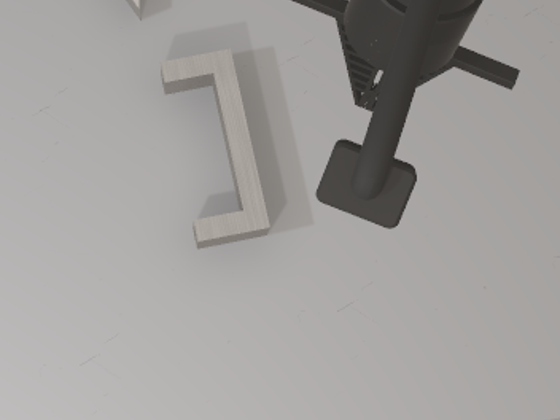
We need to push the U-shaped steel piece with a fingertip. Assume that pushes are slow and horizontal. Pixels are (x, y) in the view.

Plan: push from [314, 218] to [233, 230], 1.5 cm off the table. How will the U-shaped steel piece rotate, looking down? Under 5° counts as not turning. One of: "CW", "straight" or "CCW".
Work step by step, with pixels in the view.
In the view, it goes mostly left.
The center of mass is at [225, 146].
The push's line passes below the center of mass.
Pushing left, below the center of mass, turns it clockwise.
Answer: CW
